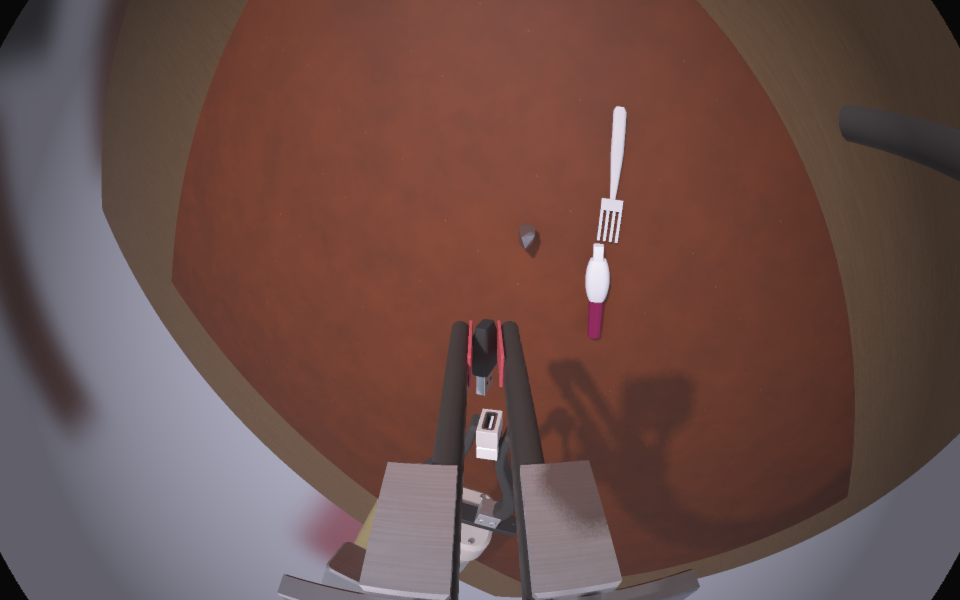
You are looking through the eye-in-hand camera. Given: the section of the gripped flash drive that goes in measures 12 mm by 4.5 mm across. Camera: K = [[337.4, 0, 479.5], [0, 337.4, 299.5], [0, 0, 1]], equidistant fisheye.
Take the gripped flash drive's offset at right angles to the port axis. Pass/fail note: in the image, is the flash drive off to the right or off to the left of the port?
Off to the left
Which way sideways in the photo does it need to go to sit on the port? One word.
right
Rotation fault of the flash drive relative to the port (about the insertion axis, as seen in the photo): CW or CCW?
CW
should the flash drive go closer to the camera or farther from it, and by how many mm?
farther from the camera, 1.6 mm
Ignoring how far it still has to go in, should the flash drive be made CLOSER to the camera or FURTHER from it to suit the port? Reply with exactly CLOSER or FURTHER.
FURTHER
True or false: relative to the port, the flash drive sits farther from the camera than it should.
False
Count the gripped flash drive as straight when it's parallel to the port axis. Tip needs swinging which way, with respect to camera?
Away from the camera.
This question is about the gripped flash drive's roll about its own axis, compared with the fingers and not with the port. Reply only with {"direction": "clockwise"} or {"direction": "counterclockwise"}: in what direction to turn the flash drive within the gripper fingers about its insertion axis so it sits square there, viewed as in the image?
{"direction": "counterclockwise"}
